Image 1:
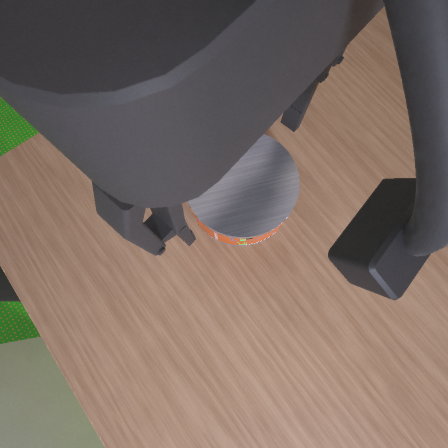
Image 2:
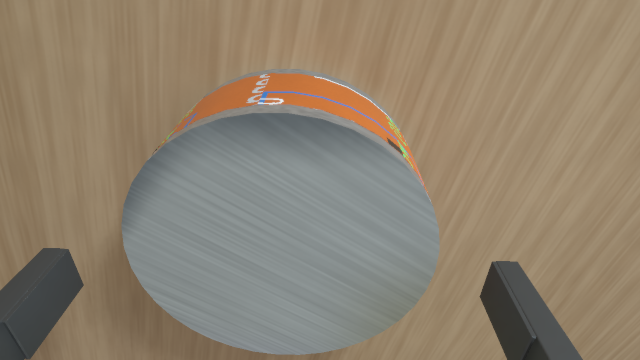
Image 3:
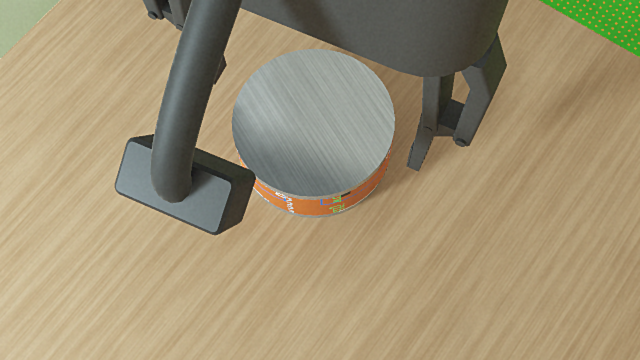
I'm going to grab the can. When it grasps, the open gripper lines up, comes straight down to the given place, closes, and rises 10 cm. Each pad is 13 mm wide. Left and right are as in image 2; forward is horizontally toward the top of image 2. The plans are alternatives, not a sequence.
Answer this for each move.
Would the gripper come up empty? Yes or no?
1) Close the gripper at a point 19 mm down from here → No
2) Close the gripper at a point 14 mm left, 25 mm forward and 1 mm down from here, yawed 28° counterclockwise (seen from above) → Yes
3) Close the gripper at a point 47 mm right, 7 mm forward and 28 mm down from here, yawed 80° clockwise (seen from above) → Yes
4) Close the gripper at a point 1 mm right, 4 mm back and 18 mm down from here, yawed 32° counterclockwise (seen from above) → No
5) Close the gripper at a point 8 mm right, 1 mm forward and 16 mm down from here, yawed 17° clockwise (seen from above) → No
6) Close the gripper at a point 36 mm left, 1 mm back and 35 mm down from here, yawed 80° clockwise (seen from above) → Yes
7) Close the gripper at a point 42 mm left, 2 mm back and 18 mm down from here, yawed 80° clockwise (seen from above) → Yes
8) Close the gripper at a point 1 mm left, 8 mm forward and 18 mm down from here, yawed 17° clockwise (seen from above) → No
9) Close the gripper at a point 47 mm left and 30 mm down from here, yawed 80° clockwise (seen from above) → Yes
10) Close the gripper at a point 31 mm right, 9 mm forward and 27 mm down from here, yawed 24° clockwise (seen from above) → Yes
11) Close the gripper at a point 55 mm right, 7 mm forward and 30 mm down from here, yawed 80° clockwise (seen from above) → Yes
